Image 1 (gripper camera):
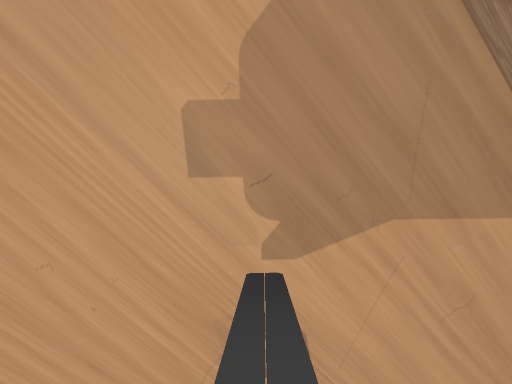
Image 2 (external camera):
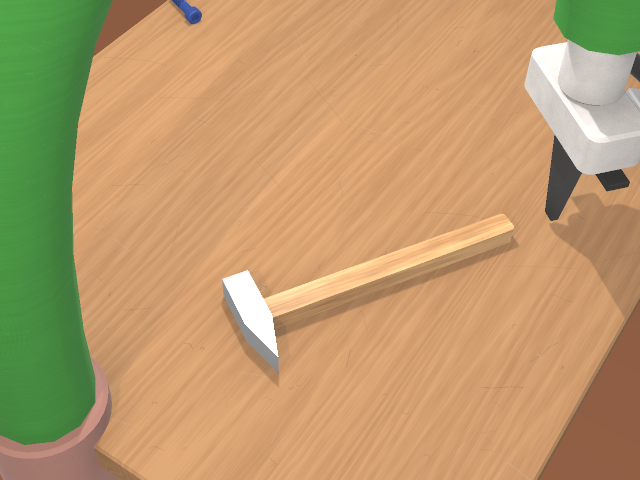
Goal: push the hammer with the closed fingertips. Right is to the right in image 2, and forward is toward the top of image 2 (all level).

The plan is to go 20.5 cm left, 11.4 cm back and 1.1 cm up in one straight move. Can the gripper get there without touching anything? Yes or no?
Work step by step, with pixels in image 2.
Path of the gripper's tip: [550, 216] to [298, 318]
Height above the table: 1.0 cm to 2.1 cm
After 3.4 cm, a finger hits the hammer at [513, 226].
Answer: No
